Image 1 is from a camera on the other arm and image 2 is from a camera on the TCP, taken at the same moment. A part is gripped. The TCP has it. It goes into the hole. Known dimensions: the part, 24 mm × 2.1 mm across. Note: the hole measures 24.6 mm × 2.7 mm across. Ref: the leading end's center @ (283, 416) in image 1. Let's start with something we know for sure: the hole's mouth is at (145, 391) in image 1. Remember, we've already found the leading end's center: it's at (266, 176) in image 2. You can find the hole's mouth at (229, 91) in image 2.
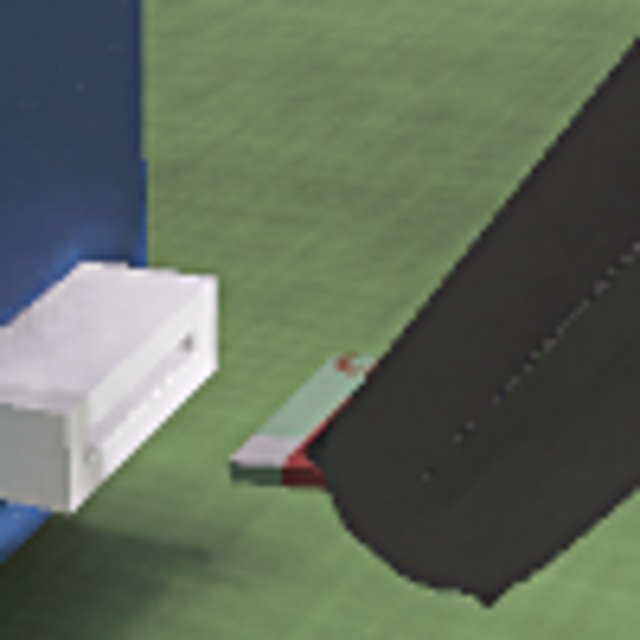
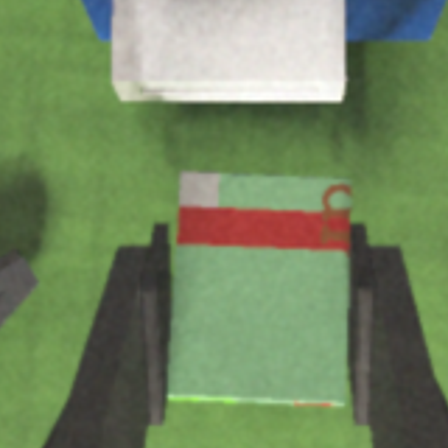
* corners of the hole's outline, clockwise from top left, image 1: (86, 434), (198, 326), (198, 352), (87, 460)
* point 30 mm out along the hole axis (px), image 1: (468, 444)
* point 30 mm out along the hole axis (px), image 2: (228, 304)
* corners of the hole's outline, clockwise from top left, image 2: (141, 89), (317, 89), (317, 94), (143, 94)
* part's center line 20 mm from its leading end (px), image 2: (259, 314)
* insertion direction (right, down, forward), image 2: [0.00, -0.99, 0.11]
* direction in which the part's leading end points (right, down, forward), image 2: [0.04, -0.97, 0.23]
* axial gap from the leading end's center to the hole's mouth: 12 mm
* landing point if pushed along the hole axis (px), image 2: (266, 97)
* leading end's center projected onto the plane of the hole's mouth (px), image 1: (168, 396)
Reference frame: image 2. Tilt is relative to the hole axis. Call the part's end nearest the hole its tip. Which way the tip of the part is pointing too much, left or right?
It points too much to the right.
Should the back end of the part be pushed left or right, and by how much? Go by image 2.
Right, 3°
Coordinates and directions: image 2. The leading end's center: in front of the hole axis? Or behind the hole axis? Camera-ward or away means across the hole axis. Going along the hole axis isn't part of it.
behind
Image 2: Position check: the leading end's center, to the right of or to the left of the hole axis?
right
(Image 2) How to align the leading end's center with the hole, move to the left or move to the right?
left
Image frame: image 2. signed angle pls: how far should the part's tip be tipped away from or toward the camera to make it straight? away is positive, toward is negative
-7°
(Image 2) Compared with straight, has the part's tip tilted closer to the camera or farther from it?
Farther from the camera.
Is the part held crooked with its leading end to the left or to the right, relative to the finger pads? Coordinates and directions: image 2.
right
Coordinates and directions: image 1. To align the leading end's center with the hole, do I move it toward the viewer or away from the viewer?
toward
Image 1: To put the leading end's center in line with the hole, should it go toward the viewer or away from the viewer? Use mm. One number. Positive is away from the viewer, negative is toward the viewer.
-6
